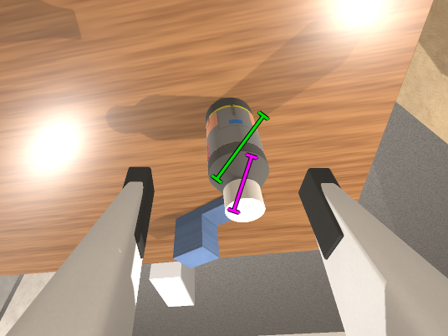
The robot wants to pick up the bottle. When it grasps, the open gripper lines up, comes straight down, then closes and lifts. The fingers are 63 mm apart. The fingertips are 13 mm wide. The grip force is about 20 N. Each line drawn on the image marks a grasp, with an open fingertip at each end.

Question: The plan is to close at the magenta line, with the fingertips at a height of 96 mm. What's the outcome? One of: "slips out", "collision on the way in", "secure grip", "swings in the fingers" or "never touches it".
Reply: secure grip
